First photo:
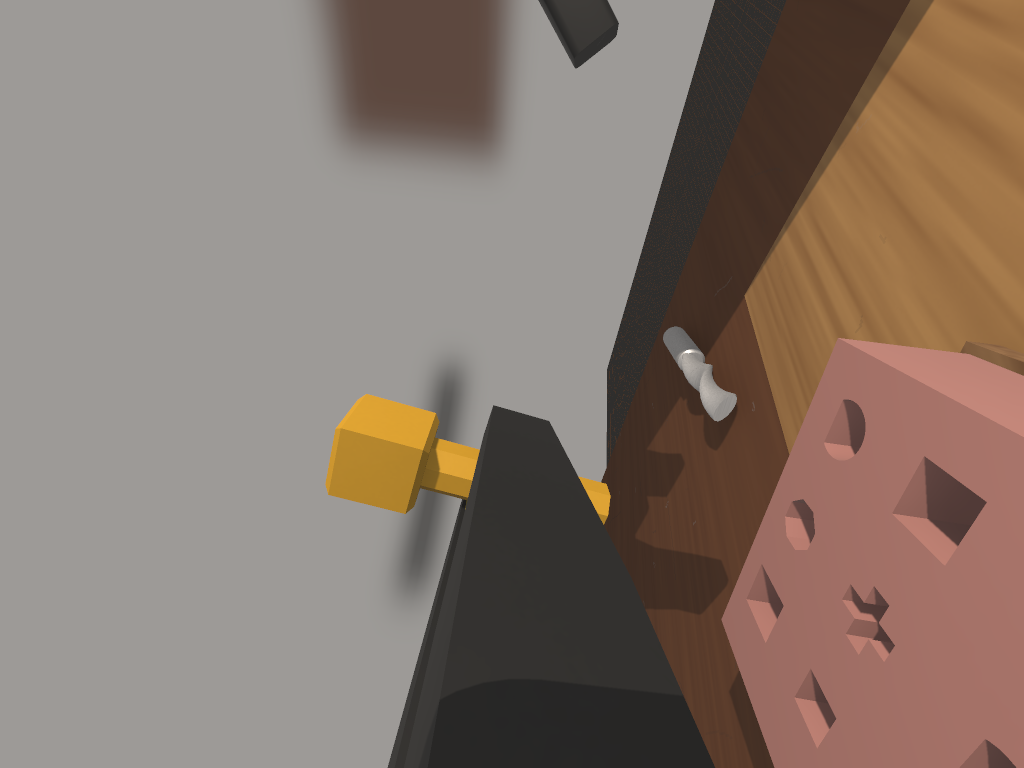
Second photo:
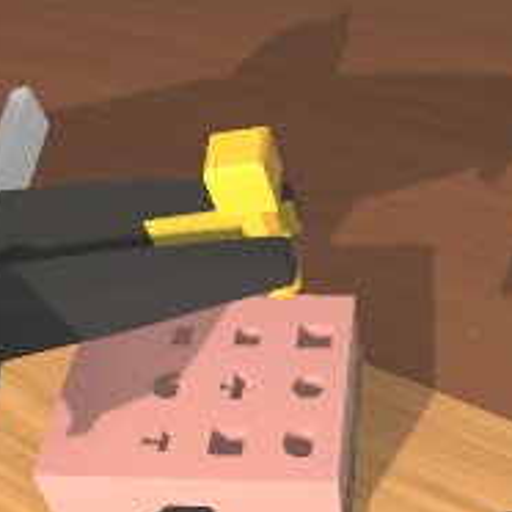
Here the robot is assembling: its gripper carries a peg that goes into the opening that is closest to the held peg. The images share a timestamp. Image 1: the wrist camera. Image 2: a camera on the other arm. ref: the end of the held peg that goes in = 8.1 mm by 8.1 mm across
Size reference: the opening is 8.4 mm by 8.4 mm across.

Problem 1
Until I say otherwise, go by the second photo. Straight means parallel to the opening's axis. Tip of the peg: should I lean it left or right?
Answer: Left.
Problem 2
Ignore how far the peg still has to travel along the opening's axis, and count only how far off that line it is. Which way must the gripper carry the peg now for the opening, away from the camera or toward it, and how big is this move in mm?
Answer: Toward the camera, 1.2 mm.
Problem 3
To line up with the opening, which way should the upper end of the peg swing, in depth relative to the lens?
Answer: Away from the lens
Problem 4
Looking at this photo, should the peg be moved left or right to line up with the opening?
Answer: It should be moved right.
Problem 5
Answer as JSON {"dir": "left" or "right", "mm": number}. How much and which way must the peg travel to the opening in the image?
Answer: {"dir": "right", "mm": 2.9}
